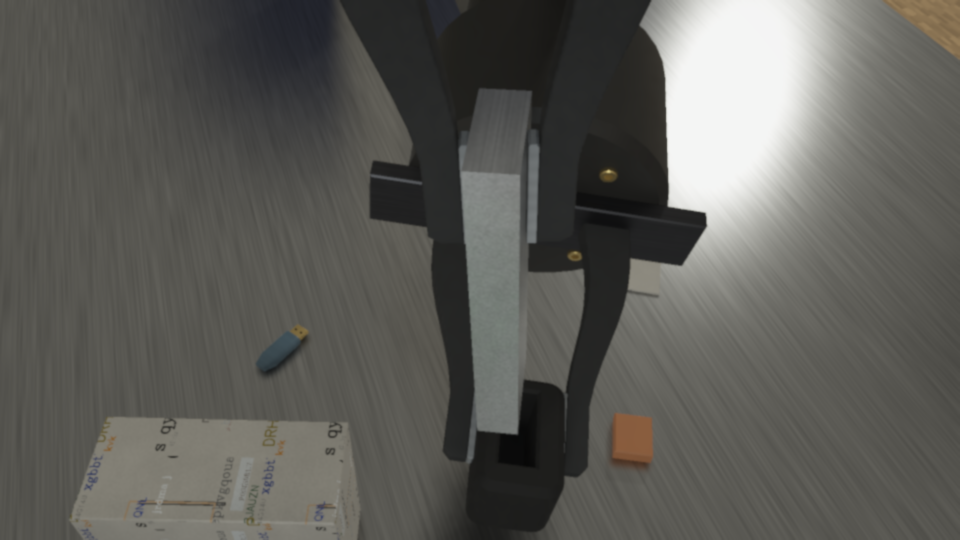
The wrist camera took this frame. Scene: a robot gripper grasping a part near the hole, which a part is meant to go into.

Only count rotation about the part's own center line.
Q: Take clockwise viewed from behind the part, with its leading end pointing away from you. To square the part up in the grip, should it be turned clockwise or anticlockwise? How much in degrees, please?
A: Anticlockwise, 7 deg
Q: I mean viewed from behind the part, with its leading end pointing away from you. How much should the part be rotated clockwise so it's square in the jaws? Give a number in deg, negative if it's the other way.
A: -7
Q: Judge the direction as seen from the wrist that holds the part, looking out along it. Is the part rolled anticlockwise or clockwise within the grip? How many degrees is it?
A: Clockwise, 7 deg
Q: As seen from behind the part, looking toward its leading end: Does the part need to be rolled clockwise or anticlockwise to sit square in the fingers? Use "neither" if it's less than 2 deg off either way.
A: Anticlockwise
